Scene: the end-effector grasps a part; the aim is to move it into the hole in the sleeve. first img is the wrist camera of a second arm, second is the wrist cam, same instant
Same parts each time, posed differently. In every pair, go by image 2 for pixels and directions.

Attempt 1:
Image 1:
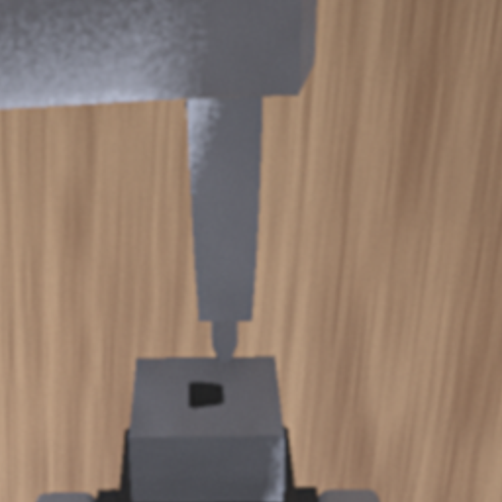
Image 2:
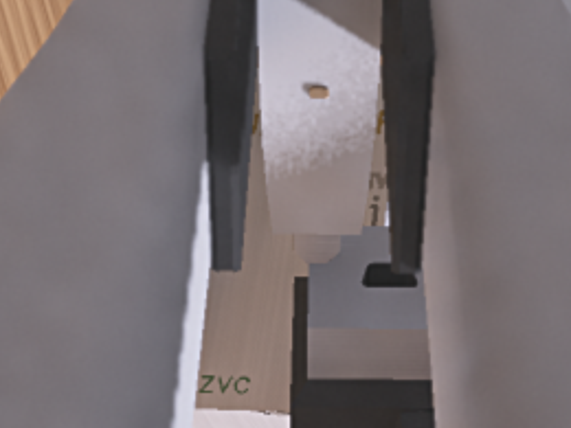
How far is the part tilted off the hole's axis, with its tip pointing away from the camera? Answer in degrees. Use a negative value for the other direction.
0.0
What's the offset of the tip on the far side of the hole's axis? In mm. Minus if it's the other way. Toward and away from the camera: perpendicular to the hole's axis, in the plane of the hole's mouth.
1.5
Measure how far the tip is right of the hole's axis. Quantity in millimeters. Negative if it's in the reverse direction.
-6.6
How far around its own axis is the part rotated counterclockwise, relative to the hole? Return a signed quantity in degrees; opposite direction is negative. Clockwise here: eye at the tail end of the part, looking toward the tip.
0.0
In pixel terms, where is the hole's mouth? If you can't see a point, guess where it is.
[389, 275]
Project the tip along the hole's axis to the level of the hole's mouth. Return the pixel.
[316, 260]
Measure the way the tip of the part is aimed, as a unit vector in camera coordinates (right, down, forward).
[-0.02, 0.87, 0.50]

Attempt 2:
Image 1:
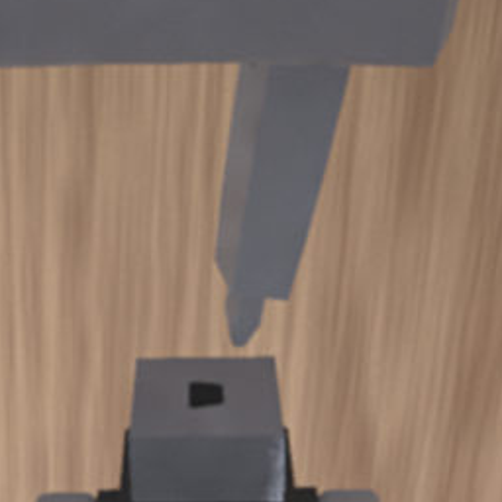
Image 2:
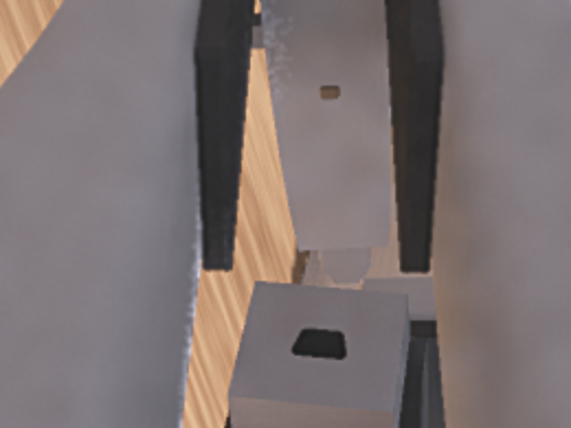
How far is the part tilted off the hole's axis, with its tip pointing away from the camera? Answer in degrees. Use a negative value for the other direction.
-10.8
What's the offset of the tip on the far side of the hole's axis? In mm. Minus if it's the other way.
2.0
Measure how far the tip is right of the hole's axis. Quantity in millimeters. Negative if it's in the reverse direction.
2.8
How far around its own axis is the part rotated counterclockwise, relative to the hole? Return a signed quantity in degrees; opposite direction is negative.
8.8
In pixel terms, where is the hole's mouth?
[320, 343]
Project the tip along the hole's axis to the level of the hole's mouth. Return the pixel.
[350, 321]
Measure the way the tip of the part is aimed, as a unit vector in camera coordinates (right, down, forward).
[0.07, 0.91, 0.41]
